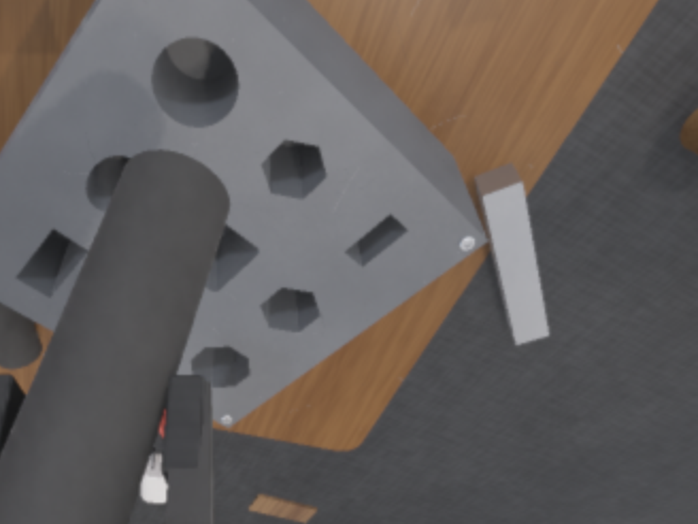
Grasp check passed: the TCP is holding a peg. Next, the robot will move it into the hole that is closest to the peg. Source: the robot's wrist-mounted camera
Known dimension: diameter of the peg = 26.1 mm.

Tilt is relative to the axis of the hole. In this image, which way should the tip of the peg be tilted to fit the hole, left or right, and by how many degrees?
Left, 8.5 degrees
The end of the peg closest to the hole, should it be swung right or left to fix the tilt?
It should be swung left.
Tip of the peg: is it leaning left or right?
Right.
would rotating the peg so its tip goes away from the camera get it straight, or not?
yes
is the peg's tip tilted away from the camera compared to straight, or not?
no
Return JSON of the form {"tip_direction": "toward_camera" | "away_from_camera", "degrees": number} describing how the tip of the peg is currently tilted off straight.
{"tip_direction": "toward_camera", "degrees": 19.0}
